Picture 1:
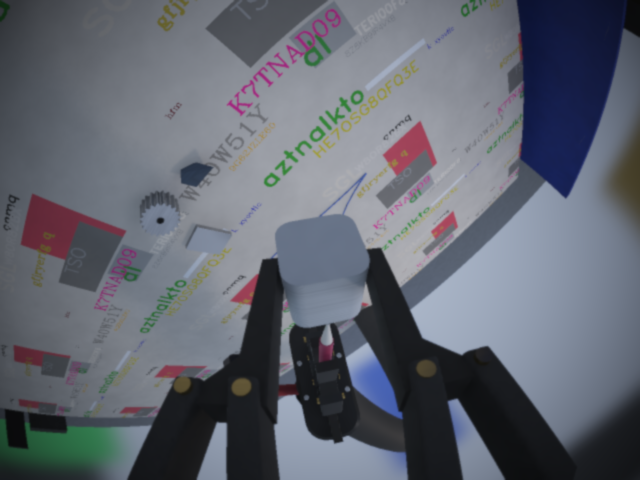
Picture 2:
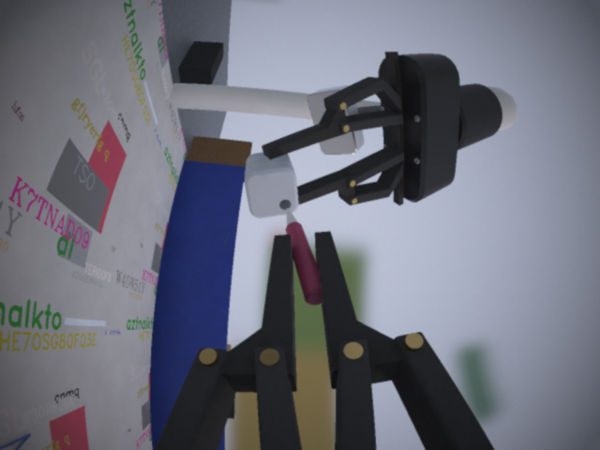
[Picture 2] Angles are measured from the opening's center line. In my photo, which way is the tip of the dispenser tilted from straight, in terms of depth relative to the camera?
Away from the camera
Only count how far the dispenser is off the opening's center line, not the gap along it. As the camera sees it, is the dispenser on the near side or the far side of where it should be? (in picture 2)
the near side
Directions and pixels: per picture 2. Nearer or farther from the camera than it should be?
nearer
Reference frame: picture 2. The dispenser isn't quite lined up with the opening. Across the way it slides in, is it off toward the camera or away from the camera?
toward
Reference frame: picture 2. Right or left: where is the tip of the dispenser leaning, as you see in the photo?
left
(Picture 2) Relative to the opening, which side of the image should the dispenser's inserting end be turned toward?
Right
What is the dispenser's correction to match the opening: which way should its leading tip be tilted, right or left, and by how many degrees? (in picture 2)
Right, 3 degrees
